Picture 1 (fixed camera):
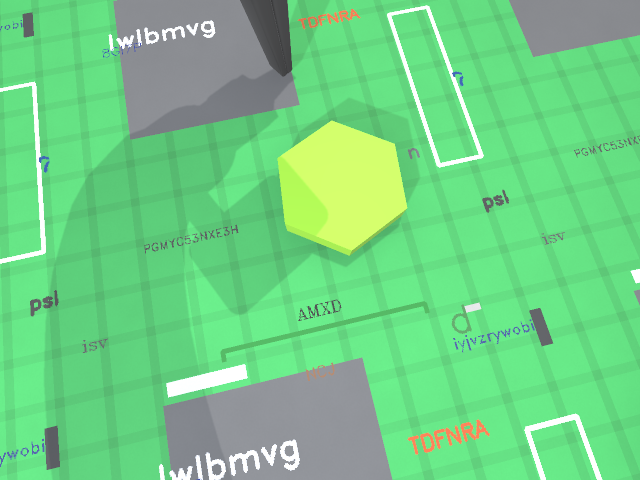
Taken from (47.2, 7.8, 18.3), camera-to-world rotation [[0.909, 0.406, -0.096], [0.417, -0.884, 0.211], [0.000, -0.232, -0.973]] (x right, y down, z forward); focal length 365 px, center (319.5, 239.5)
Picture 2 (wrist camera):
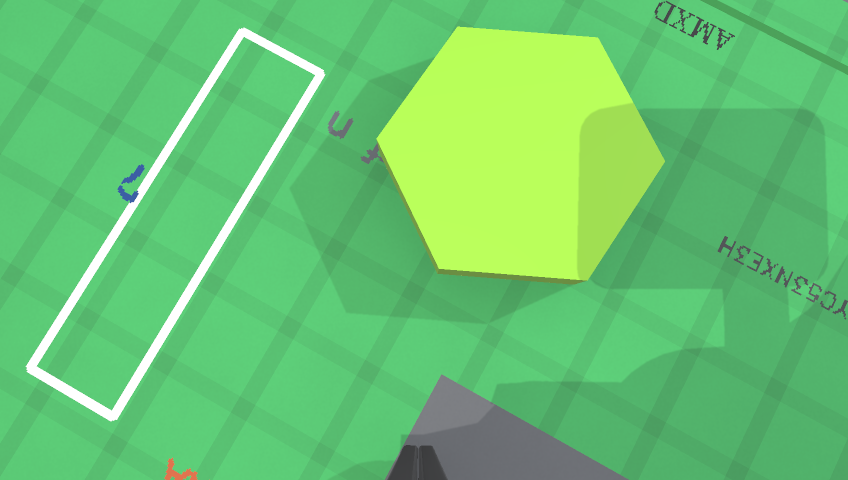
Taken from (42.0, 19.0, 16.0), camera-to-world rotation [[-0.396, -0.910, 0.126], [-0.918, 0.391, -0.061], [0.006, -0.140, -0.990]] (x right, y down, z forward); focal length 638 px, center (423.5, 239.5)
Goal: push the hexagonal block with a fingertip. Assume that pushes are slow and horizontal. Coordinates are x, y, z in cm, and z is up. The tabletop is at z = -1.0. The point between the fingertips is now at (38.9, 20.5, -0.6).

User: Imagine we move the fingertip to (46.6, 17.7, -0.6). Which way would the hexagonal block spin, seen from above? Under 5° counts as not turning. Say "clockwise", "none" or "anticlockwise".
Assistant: clockwise
